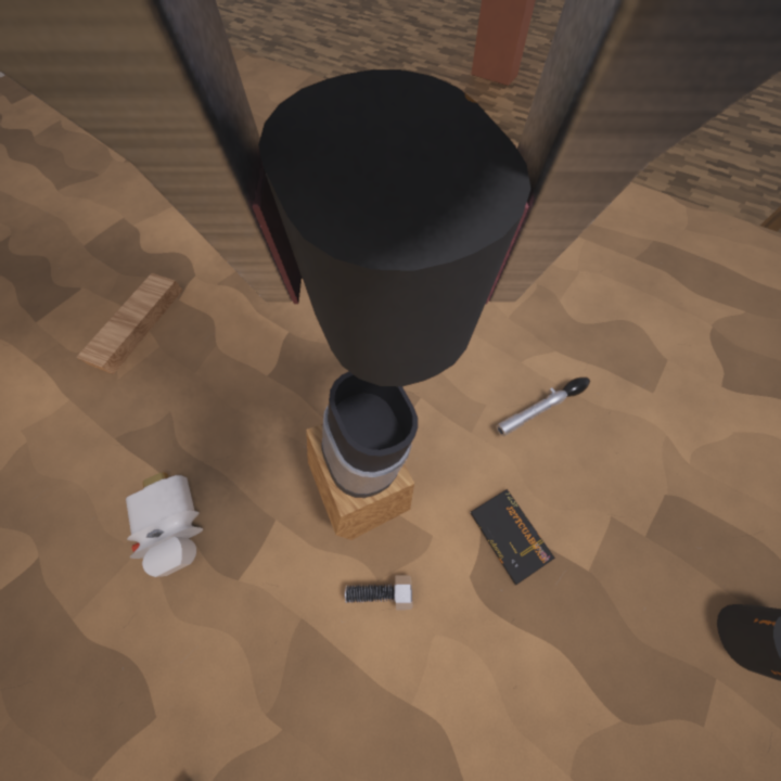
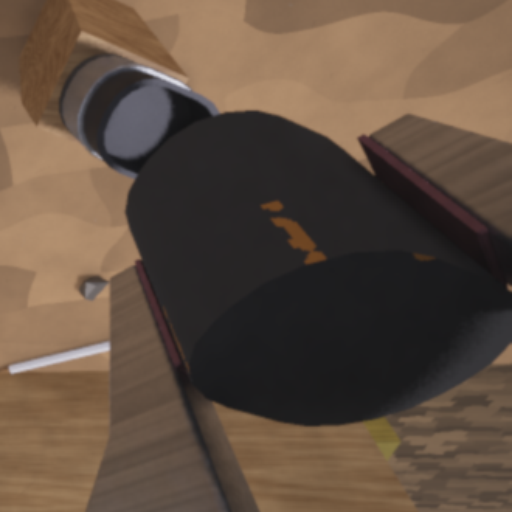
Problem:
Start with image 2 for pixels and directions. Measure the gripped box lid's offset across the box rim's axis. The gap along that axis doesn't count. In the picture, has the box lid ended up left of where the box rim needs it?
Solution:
Yes

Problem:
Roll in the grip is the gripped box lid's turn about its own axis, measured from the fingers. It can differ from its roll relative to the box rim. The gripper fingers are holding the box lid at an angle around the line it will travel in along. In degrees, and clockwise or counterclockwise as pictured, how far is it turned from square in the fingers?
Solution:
25 degrees, counterclockwise

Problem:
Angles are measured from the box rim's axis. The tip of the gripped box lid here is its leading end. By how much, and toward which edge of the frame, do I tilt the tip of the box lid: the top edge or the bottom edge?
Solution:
14° toward the bottom edge

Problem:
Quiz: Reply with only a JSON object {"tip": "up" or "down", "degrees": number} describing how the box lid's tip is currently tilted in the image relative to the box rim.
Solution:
{"tip": "up", "degrees": 14}
